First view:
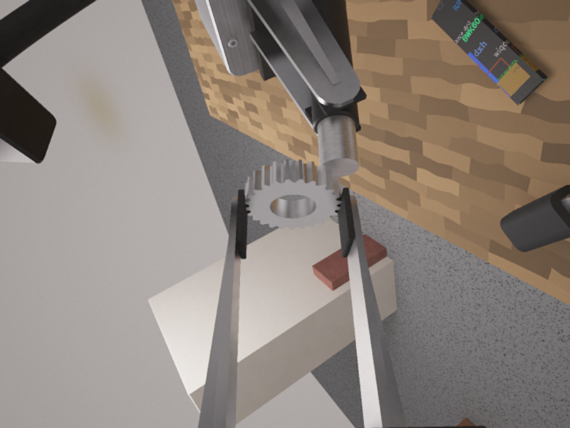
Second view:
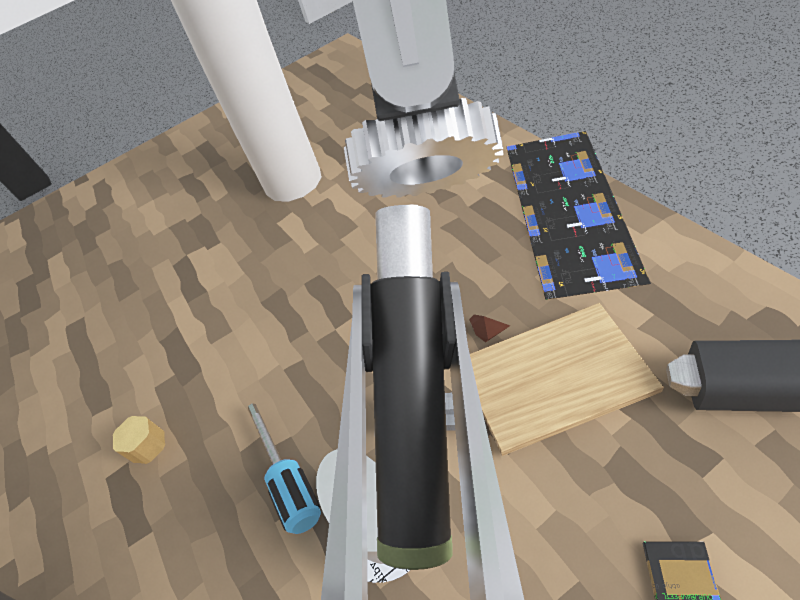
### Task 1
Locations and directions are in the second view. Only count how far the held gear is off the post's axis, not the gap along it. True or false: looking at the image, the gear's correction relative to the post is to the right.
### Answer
False
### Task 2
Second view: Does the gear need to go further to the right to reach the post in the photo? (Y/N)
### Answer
N
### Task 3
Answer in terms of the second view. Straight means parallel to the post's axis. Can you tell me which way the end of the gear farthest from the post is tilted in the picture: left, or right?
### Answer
Left
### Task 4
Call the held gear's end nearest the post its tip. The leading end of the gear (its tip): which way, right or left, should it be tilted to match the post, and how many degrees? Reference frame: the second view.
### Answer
Left, 7.7°
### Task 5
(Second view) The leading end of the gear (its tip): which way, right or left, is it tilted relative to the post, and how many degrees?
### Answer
Right, 7.7°
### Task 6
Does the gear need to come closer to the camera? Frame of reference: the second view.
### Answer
No.
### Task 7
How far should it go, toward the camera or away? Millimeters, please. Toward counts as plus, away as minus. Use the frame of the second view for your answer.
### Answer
-17.0 mm
